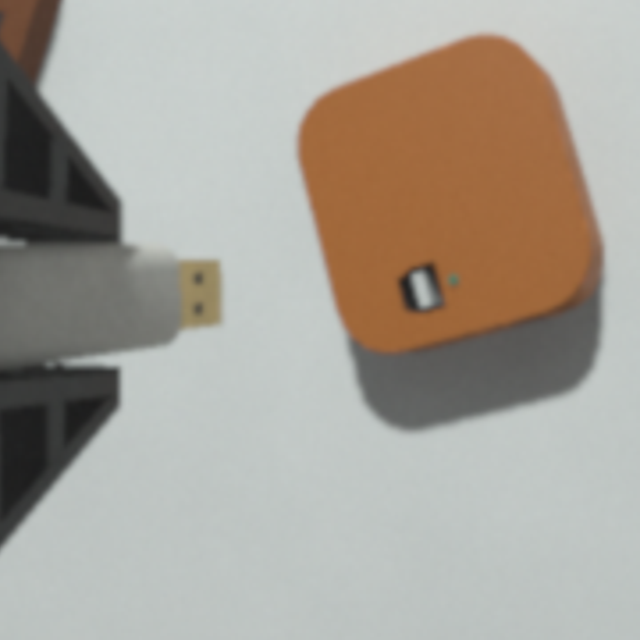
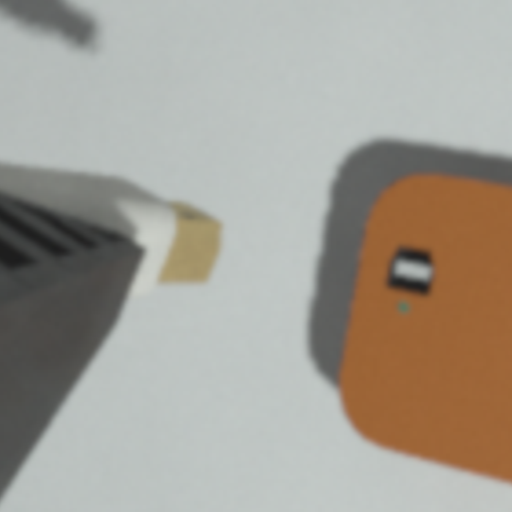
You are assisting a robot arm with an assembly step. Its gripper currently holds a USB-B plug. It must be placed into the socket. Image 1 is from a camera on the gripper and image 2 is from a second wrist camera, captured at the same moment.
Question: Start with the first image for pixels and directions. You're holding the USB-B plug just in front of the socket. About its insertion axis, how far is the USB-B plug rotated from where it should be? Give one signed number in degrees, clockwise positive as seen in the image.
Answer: +15.6°
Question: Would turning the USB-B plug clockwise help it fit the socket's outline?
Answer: No.
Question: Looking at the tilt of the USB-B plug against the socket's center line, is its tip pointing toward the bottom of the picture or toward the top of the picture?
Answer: Up
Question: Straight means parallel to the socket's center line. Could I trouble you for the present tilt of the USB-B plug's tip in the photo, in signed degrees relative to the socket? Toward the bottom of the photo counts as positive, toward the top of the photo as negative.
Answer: -2.4°
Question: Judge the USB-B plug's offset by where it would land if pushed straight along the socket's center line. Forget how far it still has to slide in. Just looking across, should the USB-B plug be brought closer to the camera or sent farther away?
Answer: closer
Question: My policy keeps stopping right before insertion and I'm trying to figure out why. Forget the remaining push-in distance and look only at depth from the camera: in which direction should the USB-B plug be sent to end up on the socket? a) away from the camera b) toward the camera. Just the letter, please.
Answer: b
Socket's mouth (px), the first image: (420, 289)
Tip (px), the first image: (197, 292)
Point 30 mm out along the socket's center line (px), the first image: (357, 286)
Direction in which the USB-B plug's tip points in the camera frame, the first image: [0.46, -0.07, 0.89]
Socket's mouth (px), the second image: (411, 270)
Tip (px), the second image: (194, 240)
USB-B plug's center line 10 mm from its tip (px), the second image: (141, 238)
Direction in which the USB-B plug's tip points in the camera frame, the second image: [0.54, 0.00, 0.84]
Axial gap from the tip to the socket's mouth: 72.3 mm
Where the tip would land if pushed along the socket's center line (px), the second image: (412, 251)
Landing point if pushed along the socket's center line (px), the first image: (404, 296)
